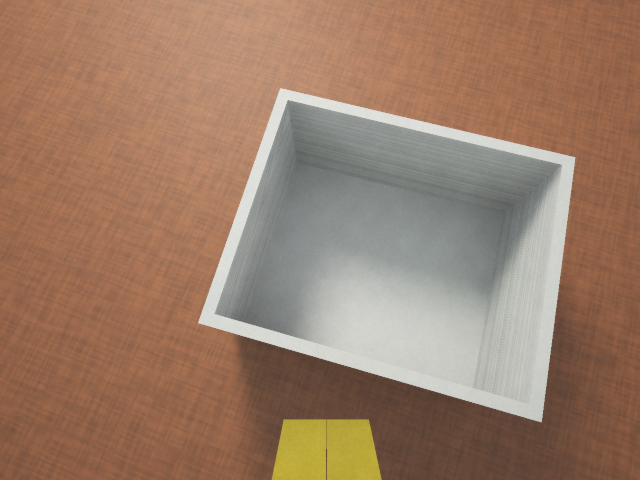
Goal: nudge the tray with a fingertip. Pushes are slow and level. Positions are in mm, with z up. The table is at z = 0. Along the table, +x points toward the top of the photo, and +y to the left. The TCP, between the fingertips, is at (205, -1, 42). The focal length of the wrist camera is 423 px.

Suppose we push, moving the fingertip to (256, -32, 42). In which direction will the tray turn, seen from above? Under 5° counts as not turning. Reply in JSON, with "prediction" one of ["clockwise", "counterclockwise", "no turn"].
{"prediction": "counterclockwise"}

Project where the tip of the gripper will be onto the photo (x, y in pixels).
(415, 280)

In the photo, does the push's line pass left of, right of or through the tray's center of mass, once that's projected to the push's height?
Right of it

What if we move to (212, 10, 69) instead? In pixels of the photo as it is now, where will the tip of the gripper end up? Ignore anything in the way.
(281, 434)

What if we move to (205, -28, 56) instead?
(420, 450)

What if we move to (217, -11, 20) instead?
(351, 396)

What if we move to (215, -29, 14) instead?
(398, 400)

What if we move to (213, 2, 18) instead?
(318, 407)

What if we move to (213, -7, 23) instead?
(342, 408)
